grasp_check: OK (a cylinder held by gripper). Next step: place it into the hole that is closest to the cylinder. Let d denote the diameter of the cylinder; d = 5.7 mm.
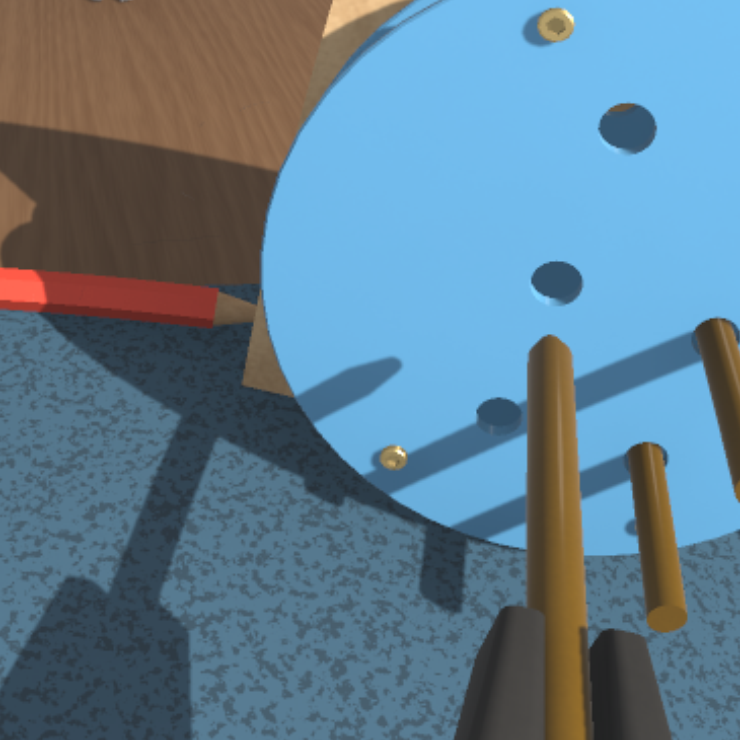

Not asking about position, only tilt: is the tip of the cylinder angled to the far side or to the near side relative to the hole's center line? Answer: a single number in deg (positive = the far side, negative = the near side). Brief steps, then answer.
Tip at (549, 344)
50 mm back along its center line: (557, 639)
If it were straight, that would be at (557, 639)
The difference has a component of 0.2 px to the near side
At about 7.06 px/mm, that's 0.2 / 7.06 = 0.0 mm
Its rear end leans asin(0.0 / 50) = 0° that way
So: 0
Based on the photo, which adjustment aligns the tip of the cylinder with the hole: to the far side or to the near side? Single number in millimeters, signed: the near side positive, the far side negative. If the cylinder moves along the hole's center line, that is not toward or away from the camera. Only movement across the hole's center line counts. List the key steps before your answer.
Tip at (549, 344), hole at (556, 283)
Gap along the axis ≈ 14.5 mm
Pushed straight in, it lands at (548, 291)
Its miss has a component of 7.4 px to the far side
Scale that way ≈ 6.06 px/mm
Offset = 7.4 / 6.06 = 1.2 mm
So: 1.2
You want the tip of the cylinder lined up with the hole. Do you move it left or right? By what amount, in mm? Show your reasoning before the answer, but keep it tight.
Tip at (549, 344), hole at (556, 283)
Gap along the axis ≈ 14.5 mm
Pushed straight in, it lands at (548, 291)
Its miss has a component of 8.4 px left
Scale that way ≈ 7.09 px/mm
Offset = 8.4 / 7.09 = 1.2 mm
So: 1.2 mm right
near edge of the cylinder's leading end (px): (549, 334)
